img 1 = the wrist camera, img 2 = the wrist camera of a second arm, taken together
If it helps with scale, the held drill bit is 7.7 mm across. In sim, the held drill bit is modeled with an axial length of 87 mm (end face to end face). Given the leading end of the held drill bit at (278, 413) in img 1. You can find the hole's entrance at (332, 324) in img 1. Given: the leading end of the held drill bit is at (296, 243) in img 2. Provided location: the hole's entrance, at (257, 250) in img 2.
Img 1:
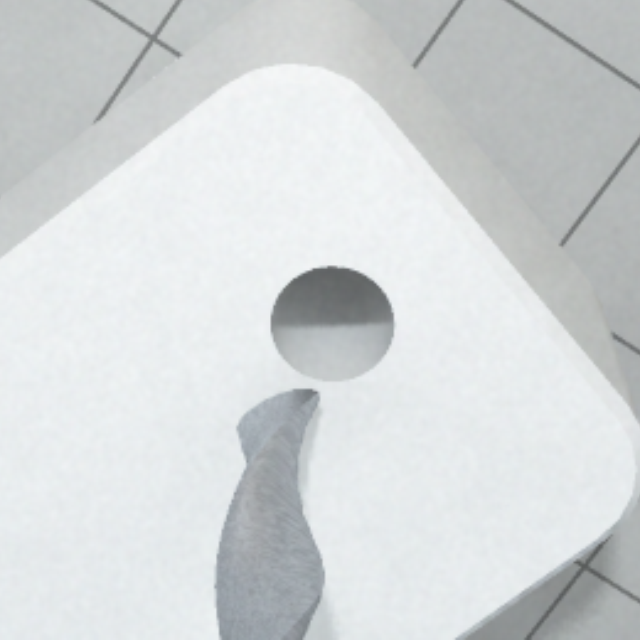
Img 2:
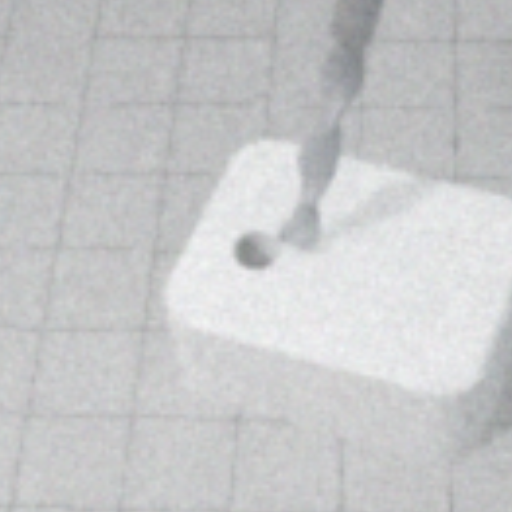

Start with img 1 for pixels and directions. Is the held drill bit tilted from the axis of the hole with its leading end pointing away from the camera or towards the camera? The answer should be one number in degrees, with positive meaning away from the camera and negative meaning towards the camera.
-17

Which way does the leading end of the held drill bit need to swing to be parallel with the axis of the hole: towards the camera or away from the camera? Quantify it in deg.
Away, 17°

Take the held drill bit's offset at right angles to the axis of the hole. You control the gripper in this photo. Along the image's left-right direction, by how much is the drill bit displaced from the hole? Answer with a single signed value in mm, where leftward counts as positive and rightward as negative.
+4 mm

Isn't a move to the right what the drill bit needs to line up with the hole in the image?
Yes

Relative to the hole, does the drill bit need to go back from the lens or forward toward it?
Forward toward the lens, 7 mm.

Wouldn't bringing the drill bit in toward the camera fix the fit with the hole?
Yes

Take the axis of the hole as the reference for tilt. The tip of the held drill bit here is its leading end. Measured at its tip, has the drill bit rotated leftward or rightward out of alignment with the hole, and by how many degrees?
Leftward, 2°

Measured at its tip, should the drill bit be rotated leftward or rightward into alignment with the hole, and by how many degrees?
Rightward, 2°
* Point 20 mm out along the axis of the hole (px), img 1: (327, 458)
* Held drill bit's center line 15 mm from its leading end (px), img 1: (270, 572)
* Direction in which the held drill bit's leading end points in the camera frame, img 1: [0.00, -0.47, 0.88]
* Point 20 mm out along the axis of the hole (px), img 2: (249, 180)
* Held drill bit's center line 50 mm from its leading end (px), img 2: (353, 25)
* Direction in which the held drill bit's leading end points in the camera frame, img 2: [-0.20, 0.66, 0.72]
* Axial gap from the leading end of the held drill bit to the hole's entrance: 2 mm
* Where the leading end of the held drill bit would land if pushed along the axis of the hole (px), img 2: (297, 250)
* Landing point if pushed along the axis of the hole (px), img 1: (279, 400)
